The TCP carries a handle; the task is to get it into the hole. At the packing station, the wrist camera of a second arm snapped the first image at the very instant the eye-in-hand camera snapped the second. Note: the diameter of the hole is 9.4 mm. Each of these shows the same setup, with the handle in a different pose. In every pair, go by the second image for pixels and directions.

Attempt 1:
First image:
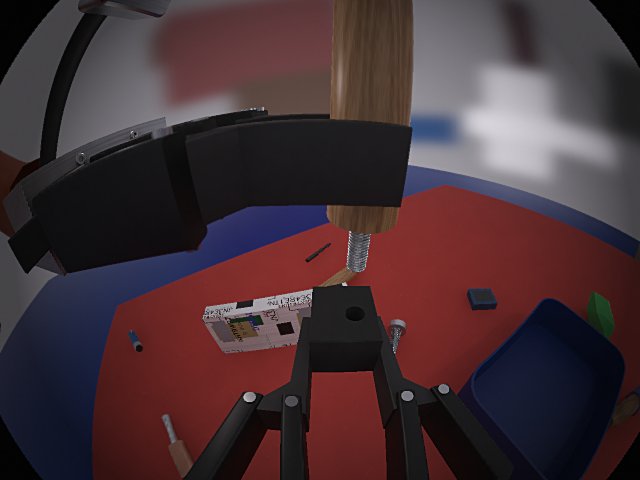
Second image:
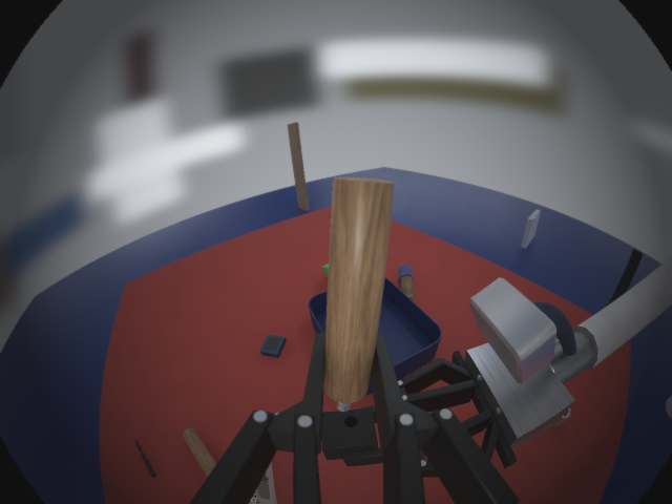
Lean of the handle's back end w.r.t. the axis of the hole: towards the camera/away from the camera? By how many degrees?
Away, 0.2 degrees
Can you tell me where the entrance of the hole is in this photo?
[351, 421]
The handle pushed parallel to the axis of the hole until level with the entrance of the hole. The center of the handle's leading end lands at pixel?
[346, 423]

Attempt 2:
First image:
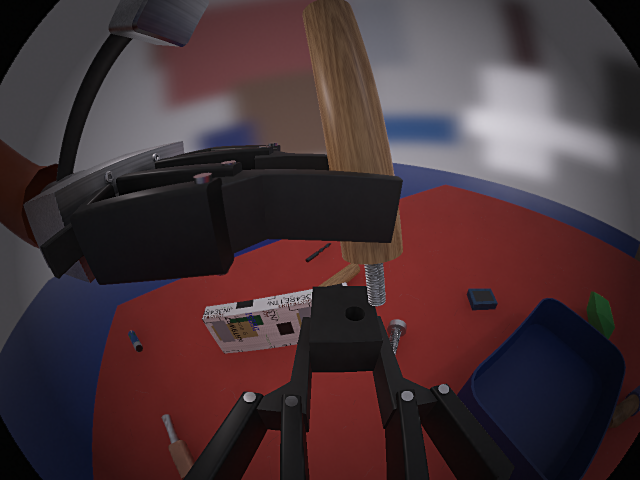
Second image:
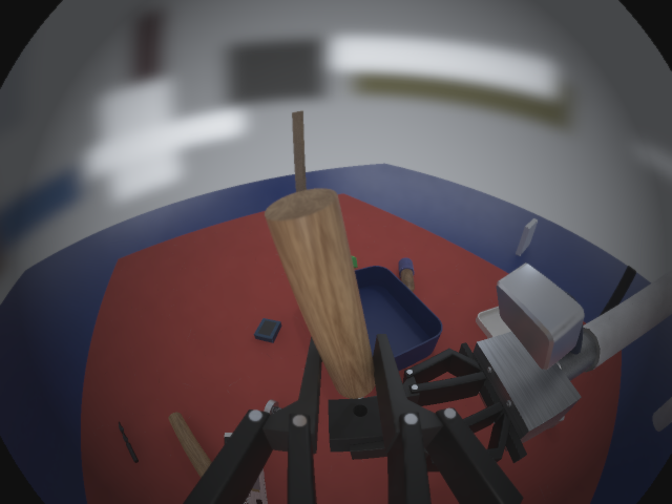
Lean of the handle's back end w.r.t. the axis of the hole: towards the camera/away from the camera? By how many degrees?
Towards, 12.2 degrees
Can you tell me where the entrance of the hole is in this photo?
[360, 410]
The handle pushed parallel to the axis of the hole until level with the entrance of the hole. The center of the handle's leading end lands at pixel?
[359, 399]

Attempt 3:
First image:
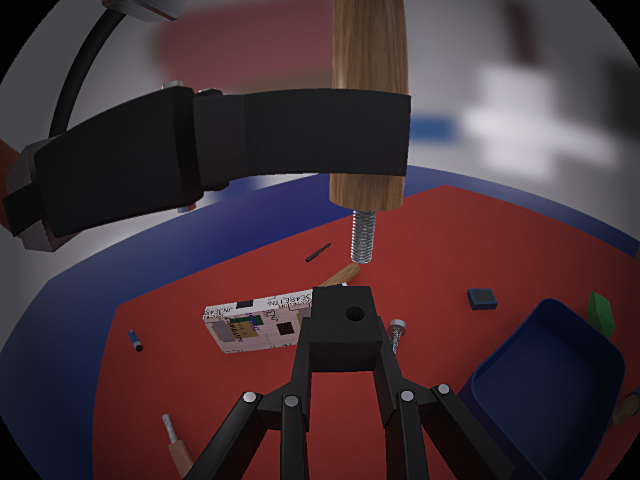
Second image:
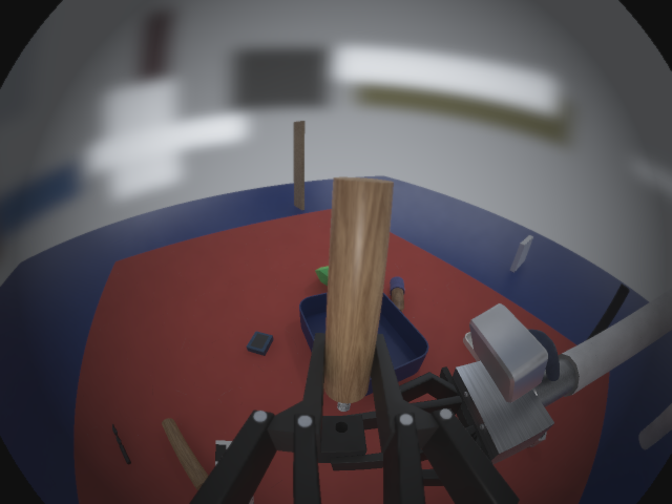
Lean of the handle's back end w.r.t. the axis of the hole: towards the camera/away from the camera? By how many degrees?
0.0 degrees
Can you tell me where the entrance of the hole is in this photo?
[341, 427]
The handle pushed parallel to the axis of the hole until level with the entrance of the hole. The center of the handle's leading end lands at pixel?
[341, 427]
